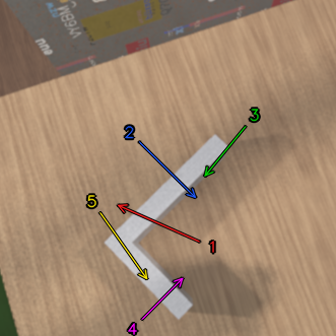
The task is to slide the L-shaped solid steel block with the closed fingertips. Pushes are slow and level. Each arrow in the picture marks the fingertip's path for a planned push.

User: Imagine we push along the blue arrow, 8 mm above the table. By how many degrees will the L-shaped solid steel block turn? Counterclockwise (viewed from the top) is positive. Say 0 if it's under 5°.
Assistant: -38
